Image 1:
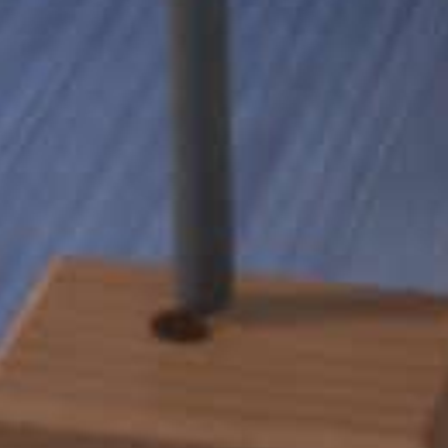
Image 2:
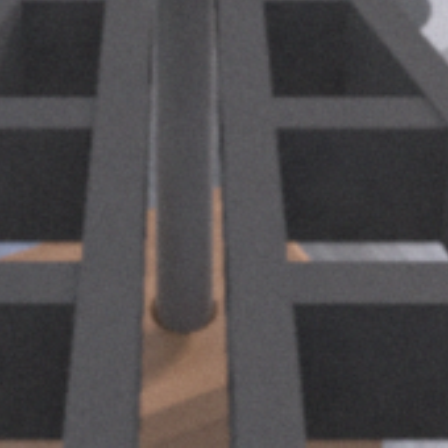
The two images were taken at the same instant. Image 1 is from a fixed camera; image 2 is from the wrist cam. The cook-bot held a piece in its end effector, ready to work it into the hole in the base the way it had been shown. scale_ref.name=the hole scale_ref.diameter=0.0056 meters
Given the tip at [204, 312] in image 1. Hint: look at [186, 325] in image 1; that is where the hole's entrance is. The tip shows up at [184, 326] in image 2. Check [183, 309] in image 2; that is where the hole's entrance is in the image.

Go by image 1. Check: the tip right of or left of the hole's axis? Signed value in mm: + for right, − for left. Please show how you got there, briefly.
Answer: Tip at [204, 312], hole at [186, 325]
Gap along the axis ≈ 0.1 mm
Pushed straight in, it lands at [204, 314]
Its miss has a component of 18.4 px right
Scale that way ≈ 13.78 px/mm
Offset = 18.4 / 13.78 = 1.3 mm
So: +1.3
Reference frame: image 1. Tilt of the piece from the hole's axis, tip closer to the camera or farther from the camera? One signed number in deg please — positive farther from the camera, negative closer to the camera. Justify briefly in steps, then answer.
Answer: If it were straight, the piece would be seen about 61° from end-on
It's seen about 61° from end-on
Its upper end leans 61 - 61 = 0°
So: 0
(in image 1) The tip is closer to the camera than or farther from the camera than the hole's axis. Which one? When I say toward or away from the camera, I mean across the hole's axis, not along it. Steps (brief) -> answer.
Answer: Image 1: tip at [204, 312], hole at [186, 325]
Image 2: tip at [184, 326], hole at [183, 309]
Let g be the gap along the axis, d the offset away from image 1's camera, and s the offset to the right in image 1
s ≈ 1.3 mm
In image 1 it looks 0.9 mm out along the axis: 0.88 g + 0.48 d = 0.9
In image 2 it looks -1.3 mm out along the axis: 0.76 g - 0.49 d - 0.43 s = -1.3
Solving: g = 0.1 mm, d = 1.7 mm
So: farther
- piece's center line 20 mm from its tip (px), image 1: [198, 63]
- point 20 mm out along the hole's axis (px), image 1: [179, 75]
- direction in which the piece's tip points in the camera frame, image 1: [0.02, 0.87, 0.49]
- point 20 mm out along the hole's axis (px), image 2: [183, 93]
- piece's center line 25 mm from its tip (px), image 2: [184, 49]
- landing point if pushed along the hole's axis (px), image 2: [184, 327]
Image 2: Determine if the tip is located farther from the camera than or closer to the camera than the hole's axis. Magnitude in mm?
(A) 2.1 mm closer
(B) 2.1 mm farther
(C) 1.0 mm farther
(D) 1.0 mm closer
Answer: A
